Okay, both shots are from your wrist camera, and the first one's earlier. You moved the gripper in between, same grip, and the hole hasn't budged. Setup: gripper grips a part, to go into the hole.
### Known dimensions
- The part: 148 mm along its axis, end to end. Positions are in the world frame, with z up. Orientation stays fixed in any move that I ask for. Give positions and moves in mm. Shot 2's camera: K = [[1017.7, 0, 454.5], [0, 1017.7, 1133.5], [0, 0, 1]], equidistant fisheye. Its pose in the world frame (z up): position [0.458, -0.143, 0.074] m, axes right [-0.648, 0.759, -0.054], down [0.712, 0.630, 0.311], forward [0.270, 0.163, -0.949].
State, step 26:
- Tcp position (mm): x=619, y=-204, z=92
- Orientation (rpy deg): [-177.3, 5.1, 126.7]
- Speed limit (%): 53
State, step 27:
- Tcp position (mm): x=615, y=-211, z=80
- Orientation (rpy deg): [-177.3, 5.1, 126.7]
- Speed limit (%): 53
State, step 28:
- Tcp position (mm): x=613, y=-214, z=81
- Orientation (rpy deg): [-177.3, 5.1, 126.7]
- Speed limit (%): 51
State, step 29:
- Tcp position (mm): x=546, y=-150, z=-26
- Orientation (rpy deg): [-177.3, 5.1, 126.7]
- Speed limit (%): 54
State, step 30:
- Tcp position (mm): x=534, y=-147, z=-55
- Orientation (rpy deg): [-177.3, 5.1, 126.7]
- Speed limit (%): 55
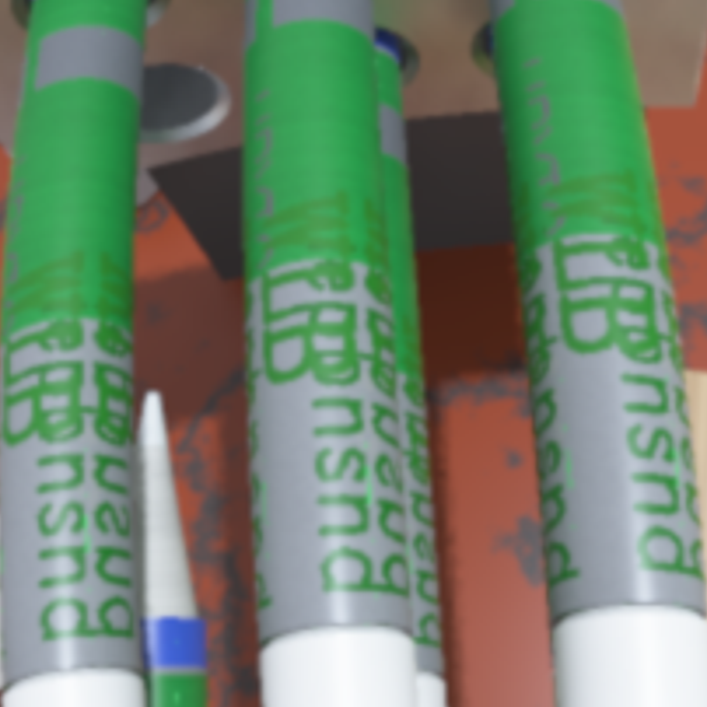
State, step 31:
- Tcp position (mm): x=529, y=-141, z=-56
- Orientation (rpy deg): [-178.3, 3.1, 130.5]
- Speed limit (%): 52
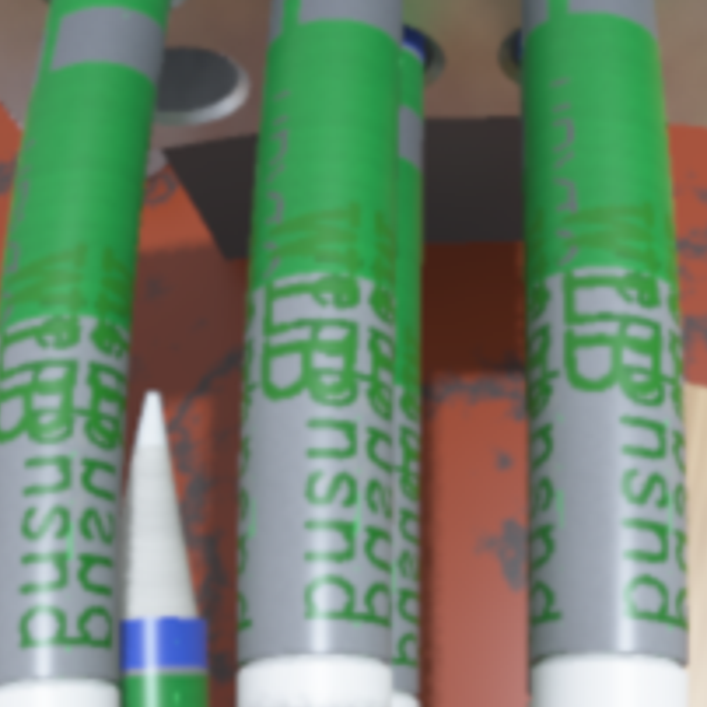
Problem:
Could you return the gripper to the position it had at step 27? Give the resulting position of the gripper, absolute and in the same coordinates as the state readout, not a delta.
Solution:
x=615, y=-211, z=80

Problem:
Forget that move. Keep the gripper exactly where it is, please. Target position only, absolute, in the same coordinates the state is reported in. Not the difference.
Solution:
x=529, y=-141, z=-56
